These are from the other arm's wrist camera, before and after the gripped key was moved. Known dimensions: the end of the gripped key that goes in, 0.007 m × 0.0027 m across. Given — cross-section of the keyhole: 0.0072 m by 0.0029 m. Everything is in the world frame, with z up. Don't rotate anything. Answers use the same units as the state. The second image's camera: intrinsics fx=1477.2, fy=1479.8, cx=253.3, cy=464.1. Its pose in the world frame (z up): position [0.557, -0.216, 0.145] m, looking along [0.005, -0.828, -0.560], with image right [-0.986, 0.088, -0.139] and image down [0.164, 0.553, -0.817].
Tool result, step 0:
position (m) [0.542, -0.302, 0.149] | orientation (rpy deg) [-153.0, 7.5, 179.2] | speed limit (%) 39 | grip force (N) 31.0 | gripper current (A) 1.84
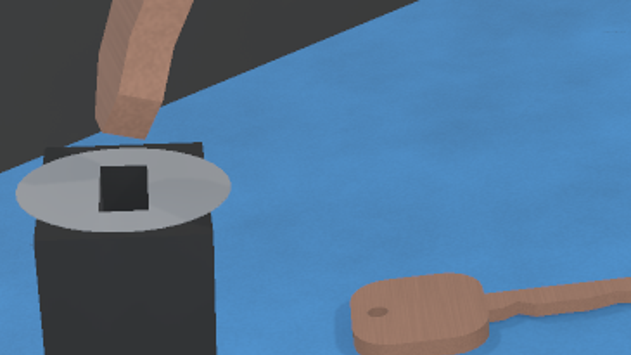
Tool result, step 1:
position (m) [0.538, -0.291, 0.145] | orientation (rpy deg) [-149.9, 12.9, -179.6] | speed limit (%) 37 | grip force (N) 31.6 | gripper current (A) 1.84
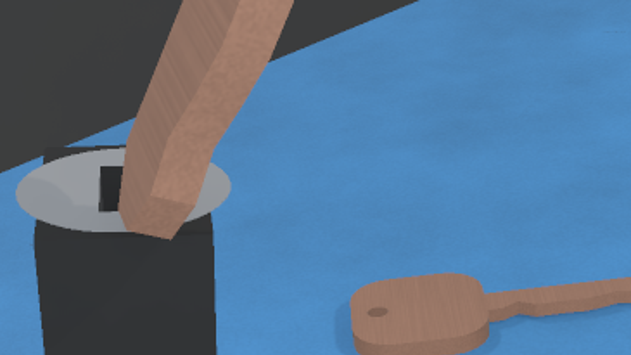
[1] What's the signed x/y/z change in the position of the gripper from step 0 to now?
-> [-0.004, 0.011, -0.004]
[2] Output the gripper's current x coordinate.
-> 0.538 m
